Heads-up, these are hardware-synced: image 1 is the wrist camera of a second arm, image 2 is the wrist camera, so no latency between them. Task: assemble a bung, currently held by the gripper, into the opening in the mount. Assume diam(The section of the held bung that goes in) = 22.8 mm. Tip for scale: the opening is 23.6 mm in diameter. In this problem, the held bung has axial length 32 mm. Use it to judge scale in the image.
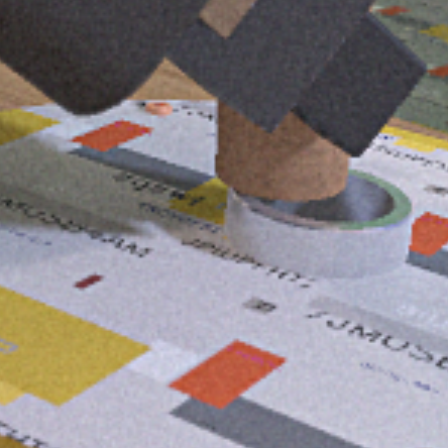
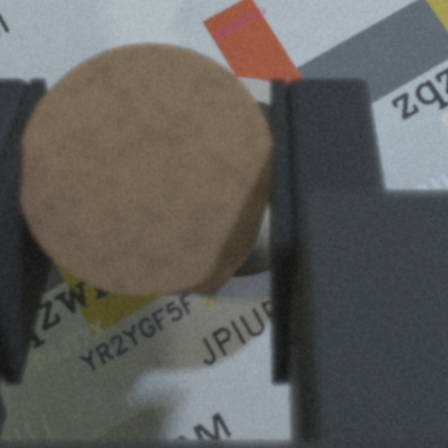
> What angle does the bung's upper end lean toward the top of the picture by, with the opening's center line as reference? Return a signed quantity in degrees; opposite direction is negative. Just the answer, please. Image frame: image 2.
-1
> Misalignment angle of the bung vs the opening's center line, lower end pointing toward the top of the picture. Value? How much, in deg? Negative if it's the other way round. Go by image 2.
1
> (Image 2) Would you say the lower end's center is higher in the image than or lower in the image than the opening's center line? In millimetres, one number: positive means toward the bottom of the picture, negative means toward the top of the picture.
3.3
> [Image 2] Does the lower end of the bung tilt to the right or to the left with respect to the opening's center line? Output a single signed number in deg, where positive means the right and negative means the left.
1
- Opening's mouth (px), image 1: x=321, y=193
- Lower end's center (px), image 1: x=280, y=176
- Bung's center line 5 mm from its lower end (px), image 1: x=282, y=147
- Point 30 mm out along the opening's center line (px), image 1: x=344, y=14
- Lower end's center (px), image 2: x=178, y=210
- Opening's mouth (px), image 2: x=236, y=185
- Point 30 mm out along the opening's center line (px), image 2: x=228, y=127
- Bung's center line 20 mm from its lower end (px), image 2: x=160, y=184
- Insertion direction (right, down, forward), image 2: [0.00, 0.27, 0.96]
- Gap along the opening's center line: 0.5 mm
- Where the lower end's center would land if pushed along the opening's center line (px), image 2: x=179, y=210
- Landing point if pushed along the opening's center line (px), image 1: x=280, y=178
